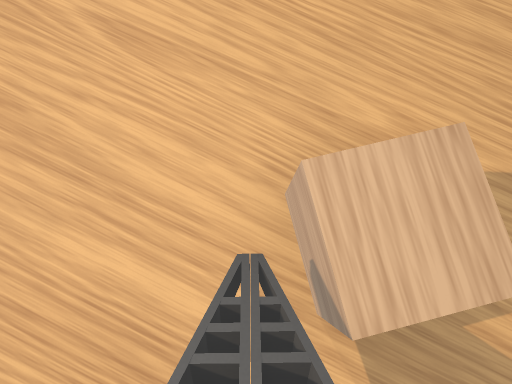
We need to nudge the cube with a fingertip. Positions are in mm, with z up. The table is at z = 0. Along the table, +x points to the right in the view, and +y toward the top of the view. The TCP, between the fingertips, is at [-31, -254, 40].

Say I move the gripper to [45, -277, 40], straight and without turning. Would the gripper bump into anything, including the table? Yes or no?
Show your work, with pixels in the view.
Path of the gripper's tip: [250, 263] to [482, 337]
Height above the table: 40 mm to 40 mm
After 18 mm, a finger hits the cube at [352, 340].
Answer: Yes
